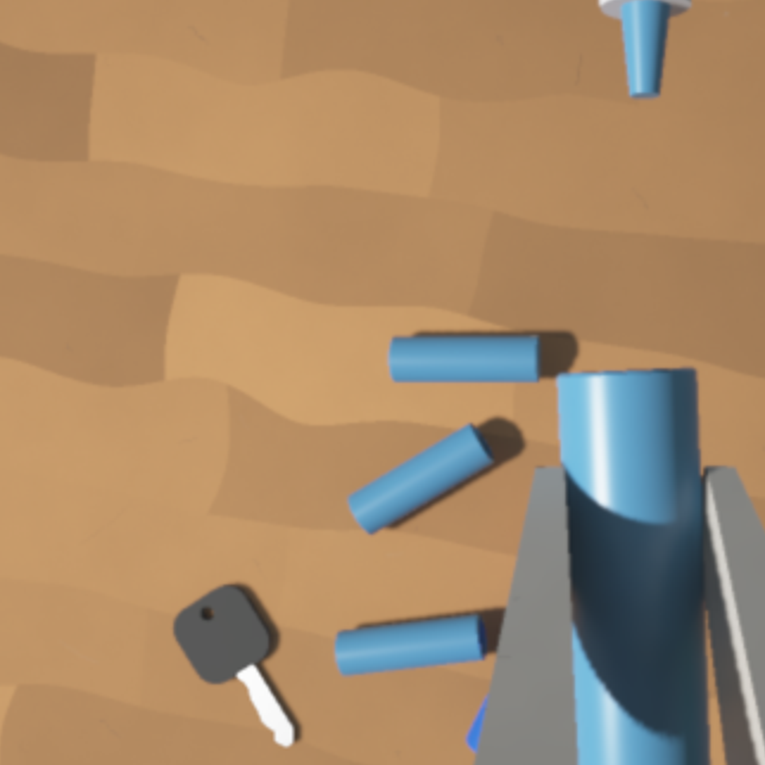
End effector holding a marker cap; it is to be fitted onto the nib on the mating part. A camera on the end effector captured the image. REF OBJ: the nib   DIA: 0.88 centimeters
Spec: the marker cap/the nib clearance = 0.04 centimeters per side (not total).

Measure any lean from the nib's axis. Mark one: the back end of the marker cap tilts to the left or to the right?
right

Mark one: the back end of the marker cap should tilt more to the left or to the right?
left

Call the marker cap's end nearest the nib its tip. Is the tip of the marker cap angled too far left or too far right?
Too far left

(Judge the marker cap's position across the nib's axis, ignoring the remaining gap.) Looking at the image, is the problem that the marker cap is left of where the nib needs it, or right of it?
It's left of it.
